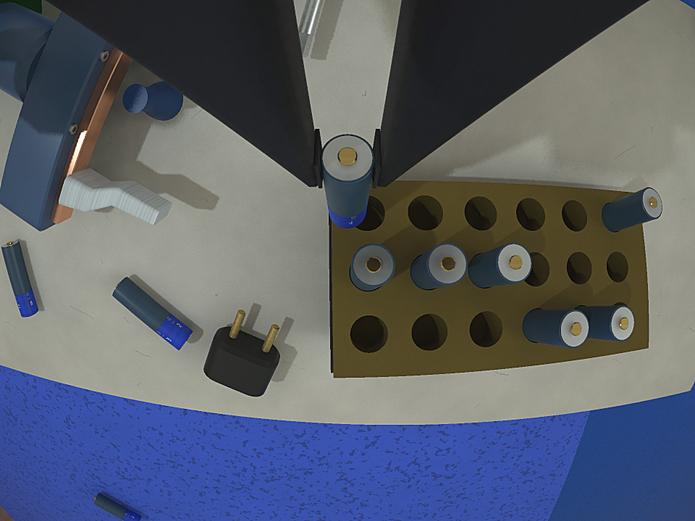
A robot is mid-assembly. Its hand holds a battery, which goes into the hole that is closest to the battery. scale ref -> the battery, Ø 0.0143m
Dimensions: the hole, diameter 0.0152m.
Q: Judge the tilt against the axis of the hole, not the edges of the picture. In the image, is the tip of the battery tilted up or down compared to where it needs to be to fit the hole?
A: down

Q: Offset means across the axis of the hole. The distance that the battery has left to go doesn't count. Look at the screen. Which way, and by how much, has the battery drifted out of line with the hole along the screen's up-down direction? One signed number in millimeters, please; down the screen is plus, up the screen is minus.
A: +1.6 mm

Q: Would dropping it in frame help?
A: No

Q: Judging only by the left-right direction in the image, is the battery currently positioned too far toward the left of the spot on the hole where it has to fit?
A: Yes

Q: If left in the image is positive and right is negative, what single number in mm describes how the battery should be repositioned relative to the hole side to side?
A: -7.9 mm
